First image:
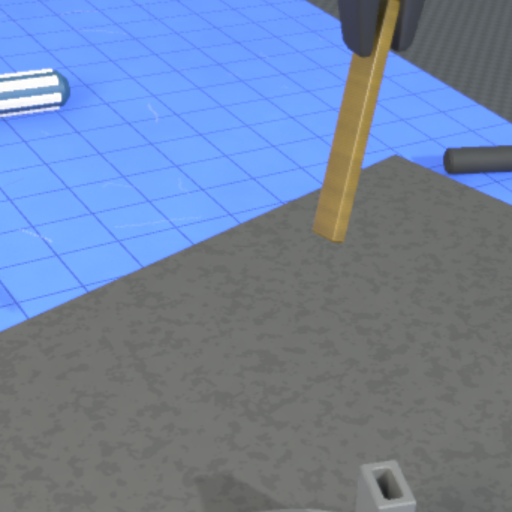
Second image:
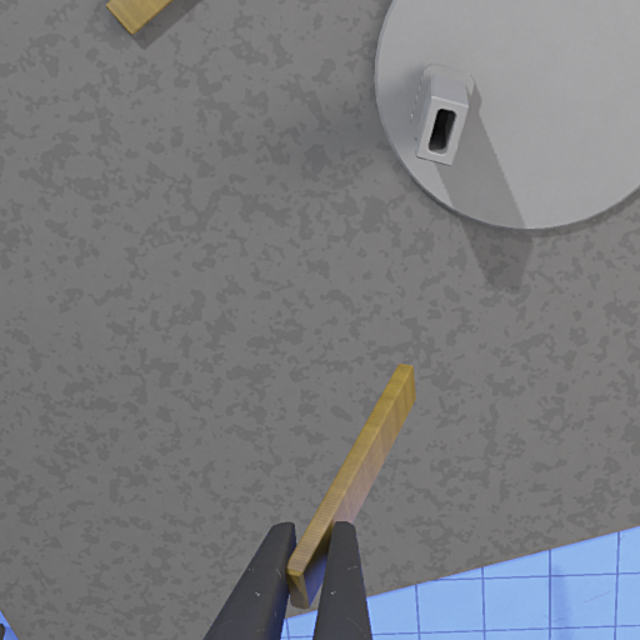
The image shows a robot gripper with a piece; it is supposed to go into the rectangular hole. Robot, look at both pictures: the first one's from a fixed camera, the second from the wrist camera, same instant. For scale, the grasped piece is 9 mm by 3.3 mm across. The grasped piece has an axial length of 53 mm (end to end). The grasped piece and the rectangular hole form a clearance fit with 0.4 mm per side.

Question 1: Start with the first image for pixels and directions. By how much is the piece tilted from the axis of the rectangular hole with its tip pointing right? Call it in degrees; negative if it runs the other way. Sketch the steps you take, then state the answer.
Tip at [327, 237]
50 mm back along its center line: [380, 10]
If it were straight, that would be at [342, 17]
The difference has a component of 35.6 px right
At about 4.9 px/mm, that's 35.6 / 4.9 = 7.3 mm
Its back end leans asin(7.3 / 50) = 8° that way, so its tip points left
Final answer: -8
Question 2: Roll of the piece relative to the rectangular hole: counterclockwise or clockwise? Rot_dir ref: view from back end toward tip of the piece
counterclockwise
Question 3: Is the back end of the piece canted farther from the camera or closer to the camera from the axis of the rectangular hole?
farther
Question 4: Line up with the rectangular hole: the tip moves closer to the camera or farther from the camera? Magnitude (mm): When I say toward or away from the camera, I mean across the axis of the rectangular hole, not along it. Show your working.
The first image: tip at [327, 237], rectangular hole at [387, 482]
The second image: tip at [407, 380], rectangular hole at [441, 132]
Let g be the gap along the axis, d the offset away from the first image's camera, and s the offset to the right in the first image
s ≈ -17.6 mm
In the first image it looks 51.8 mm out along the axis: 0.75 g + 0.66 d + 0.03 s = 51.8
In the second image it looks 48.8 mm out along the axis: 0.24 g + 0.79 d - 0.56 s = 48.8
Solving: g = 36.0 mm, d = 38.4 mm
Final answer: 38.4 mm closer
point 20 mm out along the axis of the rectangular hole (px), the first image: [396, 408]
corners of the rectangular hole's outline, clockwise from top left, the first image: [371, 468], [389, 466], [404, 496], [385, 499]
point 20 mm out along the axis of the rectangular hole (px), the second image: [442, 156]
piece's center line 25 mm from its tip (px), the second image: [361, 466]
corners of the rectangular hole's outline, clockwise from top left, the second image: [438, 108], [457, 112], [445, 155], [426, 150]
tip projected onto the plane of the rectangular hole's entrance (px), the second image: [412, 304]
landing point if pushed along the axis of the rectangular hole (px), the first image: [318, 370]
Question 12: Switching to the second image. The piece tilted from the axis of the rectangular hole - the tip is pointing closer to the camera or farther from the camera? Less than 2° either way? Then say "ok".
closer
